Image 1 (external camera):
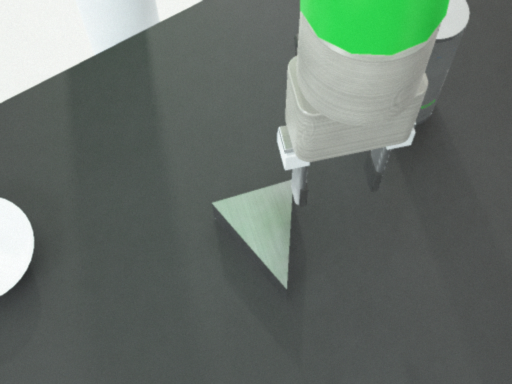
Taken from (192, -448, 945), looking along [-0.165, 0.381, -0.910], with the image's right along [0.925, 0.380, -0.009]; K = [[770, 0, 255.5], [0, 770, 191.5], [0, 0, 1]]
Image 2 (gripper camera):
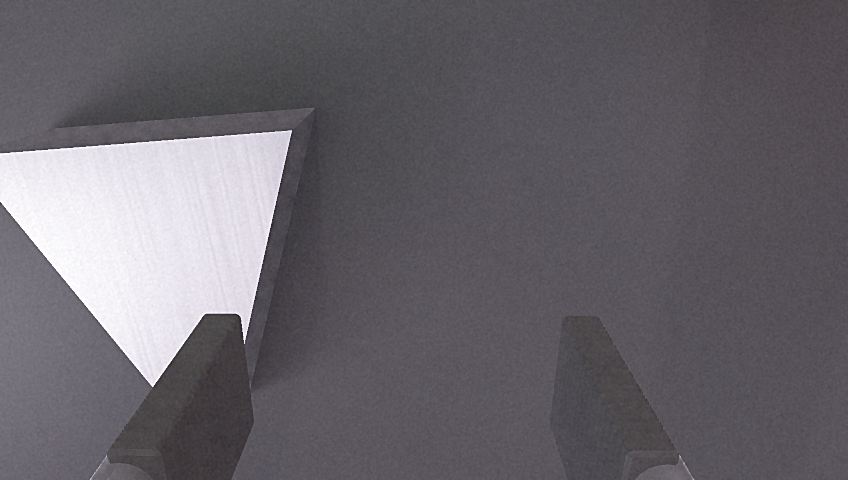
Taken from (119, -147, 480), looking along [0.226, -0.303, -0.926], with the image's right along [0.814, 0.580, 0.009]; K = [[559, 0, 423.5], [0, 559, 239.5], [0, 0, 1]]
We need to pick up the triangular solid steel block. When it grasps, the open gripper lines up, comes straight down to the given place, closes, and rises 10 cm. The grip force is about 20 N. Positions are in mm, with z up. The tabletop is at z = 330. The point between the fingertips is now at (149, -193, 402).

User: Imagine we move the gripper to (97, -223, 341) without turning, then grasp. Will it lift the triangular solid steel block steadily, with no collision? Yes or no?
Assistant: No

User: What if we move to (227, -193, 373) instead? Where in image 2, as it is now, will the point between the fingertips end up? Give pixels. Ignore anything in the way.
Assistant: (665, 453)

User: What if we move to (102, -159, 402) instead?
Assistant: (254, 15)

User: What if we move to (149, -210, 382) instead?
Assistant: (359, 369)

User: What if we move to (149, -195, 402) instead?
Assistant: (396, 378)

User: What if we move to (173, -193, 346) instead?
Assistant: (482, 290)

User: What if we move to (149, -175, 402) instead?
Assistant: (470, 289)
